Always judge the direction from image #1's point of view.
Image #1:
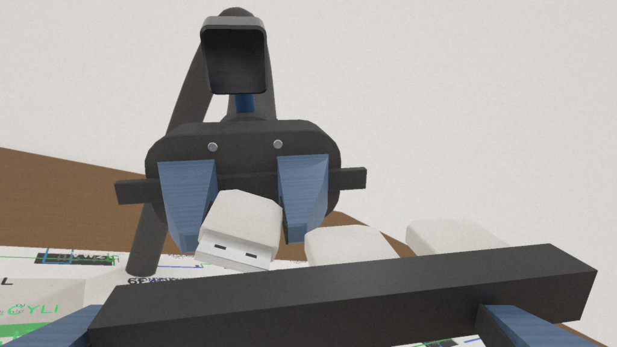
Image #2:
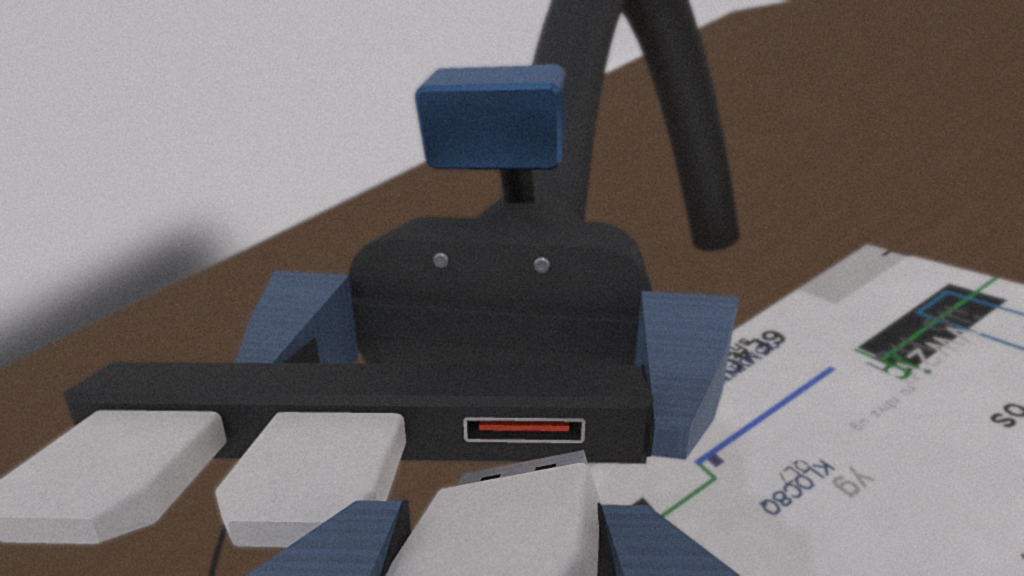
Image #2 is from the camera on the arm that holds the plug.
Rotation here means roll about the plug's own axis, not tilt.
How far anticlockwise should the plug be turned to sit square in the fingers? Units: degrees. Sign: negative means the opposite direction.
18
